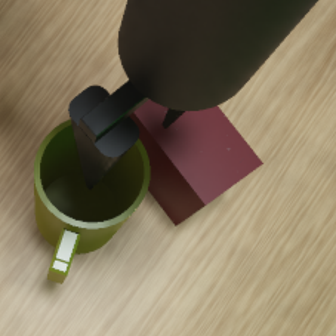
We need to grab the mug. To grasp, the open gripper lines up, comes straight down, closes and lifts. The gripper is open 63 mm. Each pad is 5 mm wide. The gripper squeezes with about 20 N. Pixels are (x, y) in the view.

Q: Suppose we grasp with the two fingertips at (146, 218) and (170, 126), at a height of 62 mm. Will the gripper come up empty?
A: Yes
